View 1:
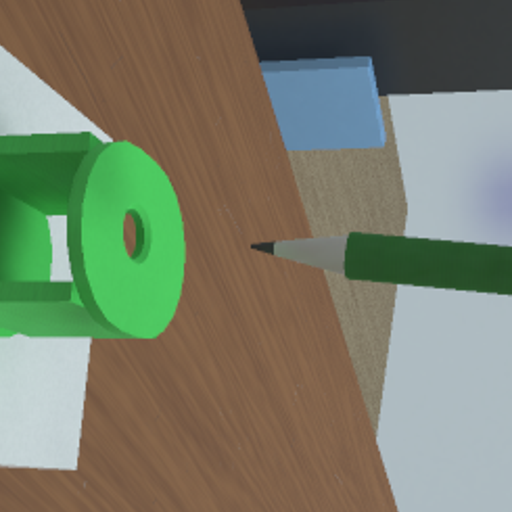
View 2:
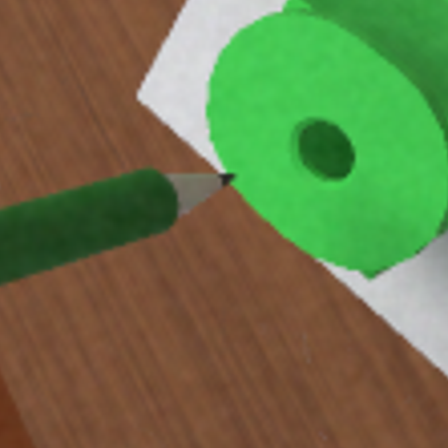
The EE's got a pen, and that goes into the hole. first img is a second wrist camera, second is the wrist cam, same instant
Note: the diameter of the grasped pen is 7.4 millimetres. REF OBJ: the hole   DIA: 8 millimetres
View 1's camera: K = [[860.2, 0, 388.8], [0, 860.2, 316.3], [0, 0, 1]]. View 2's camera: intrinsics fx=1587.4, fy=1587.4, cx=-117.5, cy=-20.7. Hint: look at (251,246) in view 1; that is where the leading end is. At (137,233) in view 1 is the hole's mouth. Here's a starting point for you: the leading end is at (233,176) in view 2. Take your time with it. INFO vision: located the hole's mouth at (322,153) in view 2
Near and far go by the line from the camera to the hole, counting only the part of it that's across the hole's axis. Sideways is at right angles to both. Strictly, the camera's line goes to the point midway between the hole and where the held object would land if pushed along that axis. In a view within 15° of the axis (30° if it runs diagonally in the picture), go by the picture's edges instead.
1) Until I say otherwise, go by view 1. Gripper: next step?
Swing the pen's rear end 6.2 degrees up in the image and 2.6 degrees toward the camera, pivoting on its leading end. Shift the pen 2 mm up in the image and 1 mm toward the camera. Then guide it straight in.
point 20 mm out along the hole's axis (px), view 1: (257,231)
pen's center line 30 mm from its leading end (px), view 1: (440,264)
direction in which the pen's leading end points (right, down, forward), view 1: [-0.99, -0.10, 0.13]
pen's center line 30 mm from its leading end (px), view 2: (68,226)
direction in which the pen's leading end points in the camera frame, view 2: [0.73, -0.09, 0.68]
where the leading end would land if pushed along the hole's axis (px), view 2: (317,133)
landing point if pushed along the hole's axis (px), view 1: (142,247)
